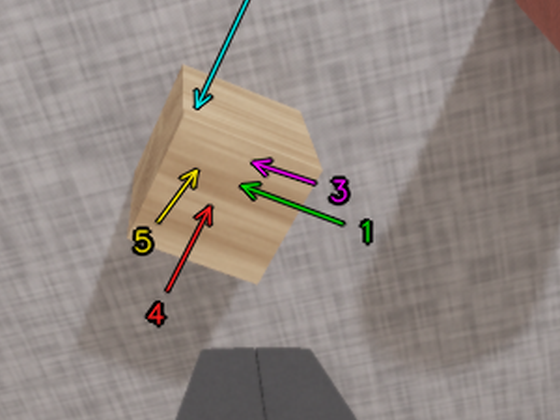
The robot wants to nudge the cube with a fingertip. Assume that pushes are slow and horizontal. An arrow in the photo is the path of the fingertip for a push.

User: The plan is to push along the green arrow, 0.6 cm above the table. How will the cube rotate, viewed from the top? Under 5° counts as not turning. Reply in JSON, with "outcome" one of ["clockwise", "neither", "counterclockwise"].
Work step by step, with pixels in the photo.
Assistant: The push goes from (342, 223) to (242, 185).
In the photo, it goes mostly left.
The center of mass is at (218, 171). Projected to the push's height, it's at (216, 147).
The push's line passes below the center of mass.
Pushing left, below the center of mass, turns it clockwise.
Answer: {"outcome": "clockwise"}
